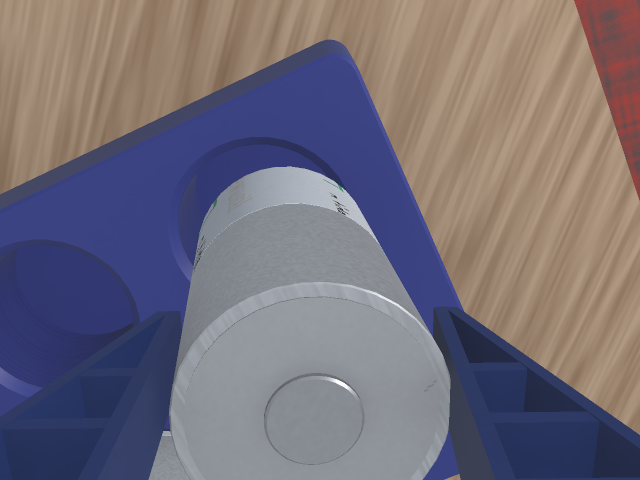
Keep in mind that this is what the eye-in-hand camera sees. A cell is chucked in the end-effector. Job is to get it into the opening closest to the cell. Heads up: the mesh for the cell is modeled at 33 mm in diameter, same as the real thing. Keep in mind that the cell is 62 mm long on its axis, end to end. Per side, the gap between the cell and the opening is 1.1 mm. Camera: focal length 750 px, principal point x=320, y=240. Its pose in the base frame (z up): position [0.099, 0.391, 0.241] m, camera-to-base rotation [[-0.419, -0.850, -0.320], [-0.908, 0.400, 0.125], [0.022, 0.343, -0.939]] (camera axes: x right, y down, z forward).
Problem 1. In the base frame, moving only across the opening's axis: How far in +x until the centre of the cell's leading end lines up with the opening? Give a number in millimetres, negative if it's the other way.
1.9
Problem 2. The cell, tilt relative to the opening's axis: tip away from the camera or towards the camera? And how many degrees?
3 degrees away
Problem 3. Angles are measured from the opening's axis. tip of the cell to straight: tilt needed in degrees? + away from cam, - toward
-3°
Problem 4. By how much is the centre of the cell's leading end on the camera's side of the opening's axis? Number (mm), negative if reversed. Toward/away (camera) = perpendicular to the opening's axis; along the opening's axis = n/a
0.9
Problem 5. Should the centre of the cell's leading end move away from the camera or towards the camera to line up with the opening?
away
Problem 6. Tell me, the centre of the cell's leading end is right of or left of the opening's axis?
right
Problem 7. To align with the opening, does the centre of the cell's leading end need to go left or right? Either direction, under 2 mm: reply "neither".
left
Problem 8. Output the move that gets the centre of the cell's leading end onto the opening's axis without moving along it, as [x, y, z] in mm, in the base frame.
[1.9, 4.7, 0.0]
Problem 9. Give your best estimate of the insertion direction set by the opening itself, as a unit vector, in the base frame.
[0.00, 0.00, -1.00]
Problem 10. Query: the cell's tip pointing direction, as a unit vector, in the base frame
[0.00, 0.09, -1.00]
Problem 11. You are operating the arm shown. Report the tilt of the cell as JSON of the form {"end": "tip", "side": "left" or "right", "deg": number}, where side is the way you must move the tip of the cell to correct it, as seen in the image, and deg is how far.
{"end": "tip", "side": "right", "deg": 4}
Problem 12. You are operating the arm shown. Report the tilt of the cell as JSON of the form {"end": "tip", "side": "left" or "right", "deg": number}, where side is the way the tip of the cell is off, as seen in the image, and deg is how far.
{"end": "tip", "side": "left", "deg": 4}
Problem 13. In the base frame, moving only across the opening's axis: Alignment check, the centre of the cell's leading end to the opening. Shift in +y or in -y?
+y
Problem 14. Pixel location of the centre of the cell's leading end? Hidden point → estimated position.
x=284, y=250
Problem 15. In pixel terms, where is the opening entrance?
x=261, y=229
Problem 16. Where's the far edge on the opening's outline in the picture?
x=253, y=304
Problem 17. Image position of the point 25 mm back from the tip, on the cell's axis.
x=293, y=299
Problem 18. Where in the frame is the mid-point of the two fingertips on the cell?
x=307, y=333
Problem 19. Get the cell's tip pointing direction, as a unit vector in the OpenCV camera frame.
[-0.10, -0.30, 0.95]
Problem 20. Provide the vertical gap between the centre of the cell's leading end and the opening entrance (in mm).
13.2
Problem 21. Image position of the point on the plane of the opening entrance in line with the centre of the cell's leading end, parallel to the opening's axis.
x=285, y=227
